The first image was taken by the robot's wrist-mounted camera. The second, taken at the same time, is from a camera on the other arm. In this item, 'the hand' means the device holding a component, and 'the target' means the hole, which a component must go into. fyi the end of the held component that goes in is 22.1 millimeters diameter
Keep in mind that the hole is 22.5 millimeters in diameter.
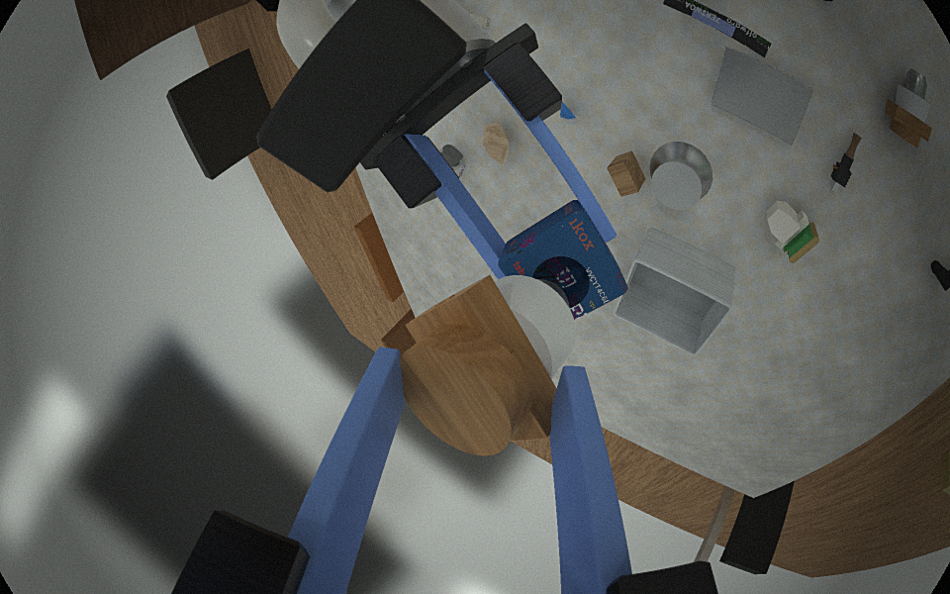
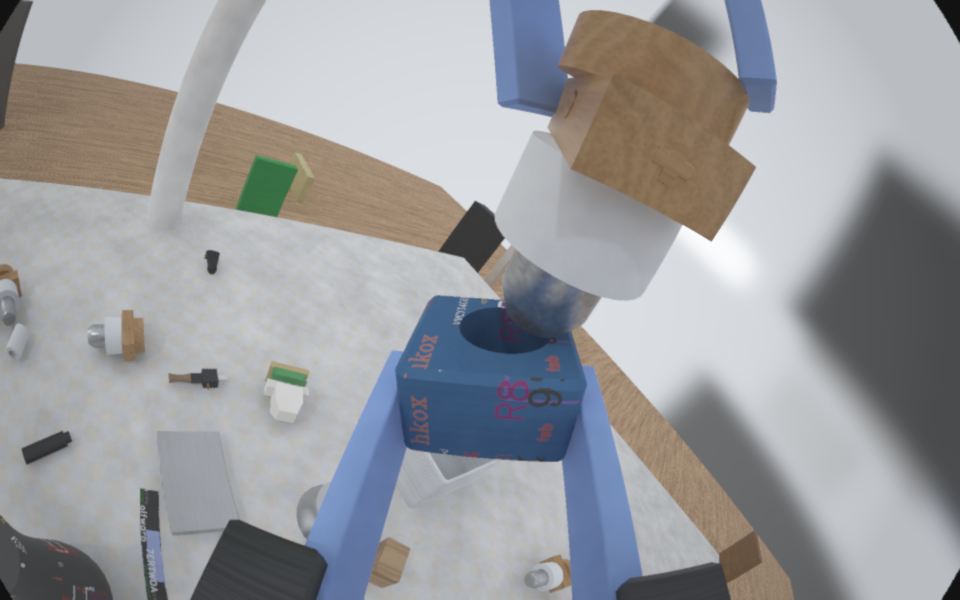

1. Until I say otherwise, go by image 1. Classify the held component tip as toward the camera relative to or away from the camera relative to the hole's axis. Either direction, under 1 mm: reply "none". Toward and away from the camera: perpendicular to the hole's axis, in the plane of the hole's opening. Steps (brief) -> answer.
Image 1: tip at [547, 300], hole at [560, 284]
Image 2: tip at [535, 313], hole at [505, 327]
Let g be the gap along the axis, d the offset away from image 1's camera, and s the offset to the right in image 1
s ≈ -4.9 mm
In image 1 it looks 6.0 mm out along the axis: 0.42 g + 0.91 d + 0.04 s = 6.0
In image 2 it looks 4.0 mm out along the axis: 0.87 g + 0.42 d + 0.24 s = 4.0
Solving: g = 3.4 mm, d = 5.2 mm
So: Away

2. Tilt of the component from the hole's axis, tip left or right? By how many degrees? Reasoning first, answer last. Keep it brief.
Tip at [547, 300]
50 mm back along its center line: [478, 375]
If it were straight, that would be at [542, 389]
The difference has a component of 65.4 px left
At about 3.75 px/mm, that's 65.4 / 3.75 = 17.4 mm
Its rear end leans asin(17.4 / 50) = 20° that way, so its tip points right
So: Right, 20°

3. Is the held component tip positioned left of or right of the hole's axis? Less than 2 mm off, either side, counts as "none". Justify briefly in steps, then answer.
Tip at [547, 300], hole at [560, 284]
Gap along the axis ≈ 3.4 mm
Pushed straight in, it lands at [548, 296]
Its miss has a component of 12.5 px left
Scale that way ≈ 2.57 px/mm
Offset = 12.5 / 2.57 = 4.9 mm
So: Left
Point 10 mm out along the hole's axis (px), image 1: [561, 295]
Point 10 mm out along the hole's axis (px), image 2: [509, 289]
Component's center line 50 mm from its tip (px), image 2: [637, 116]
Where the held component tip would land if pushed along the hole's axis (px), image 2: [534, 326]

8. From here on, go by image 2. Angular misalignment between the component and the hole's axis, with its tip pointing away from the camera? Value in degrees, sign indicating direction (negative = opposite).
11

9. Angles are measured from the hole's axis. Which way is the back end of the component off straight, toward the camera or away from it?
Toward the camera, by 11°.
